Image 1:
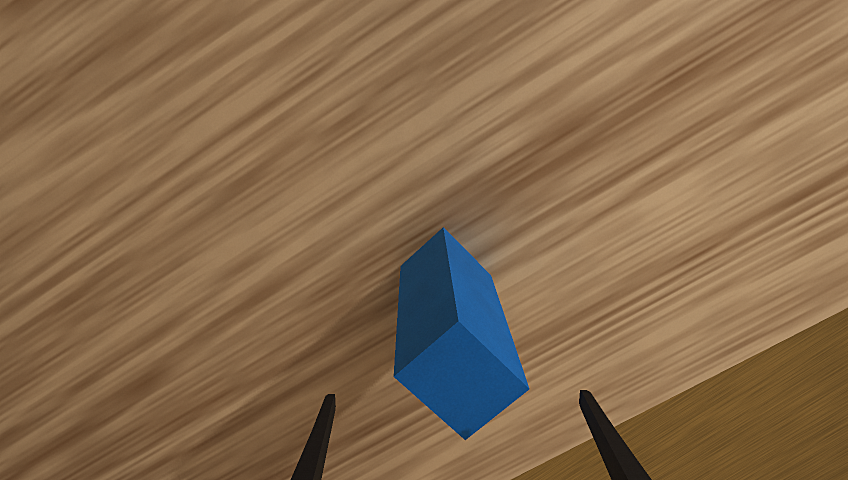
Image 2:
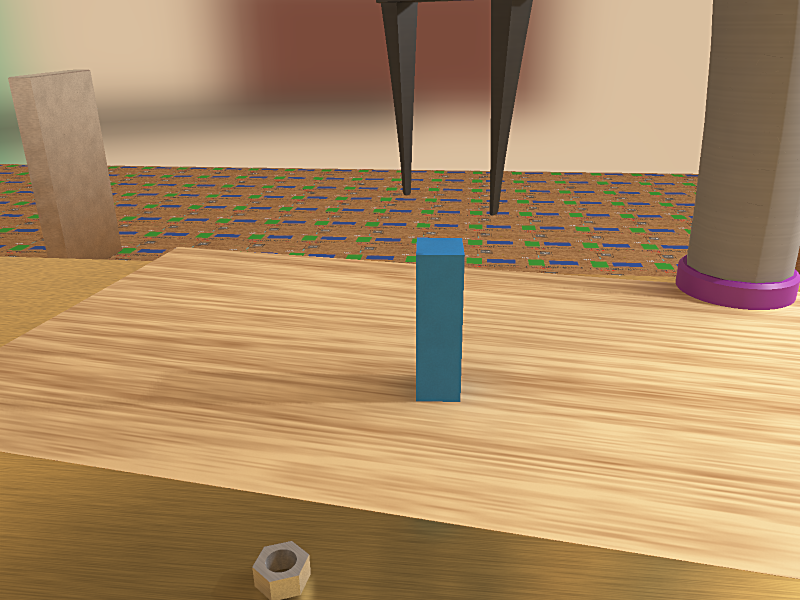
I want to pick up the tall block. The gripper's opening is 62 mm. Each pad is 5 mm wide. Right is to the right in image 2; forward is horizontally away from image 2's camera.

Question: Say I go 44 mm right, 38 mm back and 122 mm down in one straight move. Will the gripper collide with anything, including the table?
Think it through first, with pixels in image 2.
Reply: Path of the gripper's tip: [447, 204] to [525, 429]
Height above the table: 112 mm to -10 mm
After 46 mm, a finger hits the tall block at [430, 237].
Answer: Yes.
